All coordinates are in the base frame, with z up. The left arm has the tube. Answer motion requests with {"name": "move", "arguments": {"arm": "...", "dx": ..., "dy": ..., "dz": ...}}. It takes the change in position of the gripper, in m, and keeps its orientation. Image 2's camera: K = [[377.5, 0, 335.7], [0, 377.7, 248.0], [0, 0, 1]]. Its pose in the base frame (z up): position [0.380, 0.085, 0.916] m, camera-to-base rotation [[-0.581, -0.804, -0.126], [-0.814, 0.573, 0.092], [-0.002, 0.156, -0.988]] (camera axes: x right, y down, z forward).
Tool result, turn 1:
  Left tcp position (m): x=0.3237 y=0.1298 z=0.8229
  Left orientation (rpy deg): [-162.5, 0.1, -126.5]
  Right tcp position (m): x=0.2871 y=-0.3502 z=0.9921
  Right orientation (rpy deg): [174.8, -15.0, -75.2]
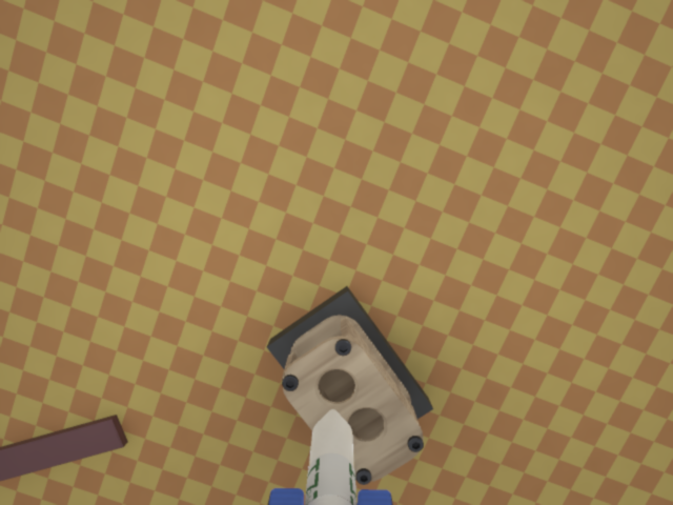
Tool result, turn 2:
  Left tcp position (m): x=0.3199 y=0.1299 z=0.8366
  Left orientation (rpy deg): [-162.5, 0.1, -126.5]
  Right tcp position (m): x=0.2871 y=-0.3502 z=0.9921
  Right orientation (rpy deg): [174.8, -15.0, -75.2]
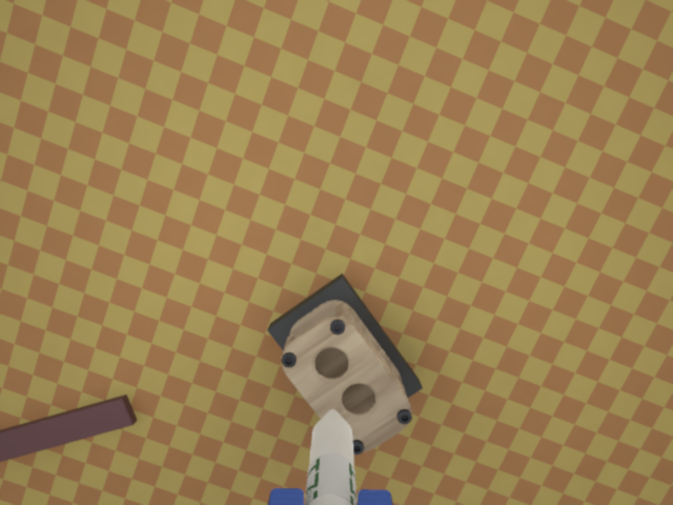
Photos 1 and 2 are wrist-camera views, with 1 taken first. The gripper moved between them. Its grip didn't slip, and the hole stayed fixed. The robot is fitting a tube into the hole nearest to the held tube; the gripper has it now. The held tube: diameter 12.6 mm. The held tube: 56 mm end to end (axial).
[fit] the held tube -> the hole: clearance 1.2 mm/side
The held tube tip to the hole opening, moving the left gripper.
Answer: {"name": "move", "arguments": {"arm": "left", "dx": 0.0011, "dy": 0.0003, "dz": -0.0346}}
